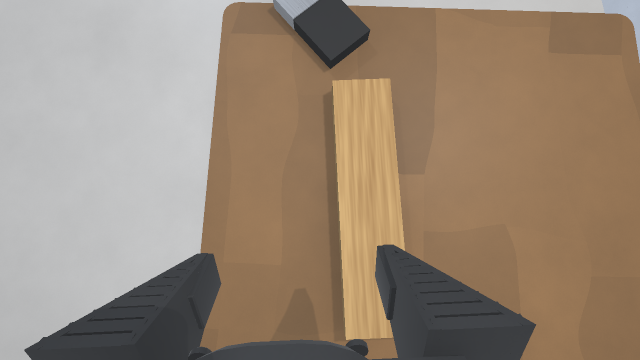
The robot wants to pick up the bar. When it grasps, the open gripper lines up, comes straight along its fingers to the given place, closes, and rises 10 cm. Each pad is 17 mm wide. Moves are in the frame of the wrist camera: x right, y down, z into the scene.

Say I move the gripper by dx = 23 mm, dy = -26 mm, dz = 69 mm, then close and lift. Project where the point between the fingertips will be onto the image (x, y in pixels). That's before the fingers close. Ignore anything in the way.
(340, 194)

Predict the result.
A finger hits the bar on the way in.

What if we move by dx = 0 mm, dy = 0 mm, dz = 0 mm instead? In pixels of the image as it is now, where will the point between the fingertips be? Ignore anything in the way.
(297, 264)

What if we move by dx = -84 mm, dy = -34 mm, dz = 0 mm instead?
(95, 182)
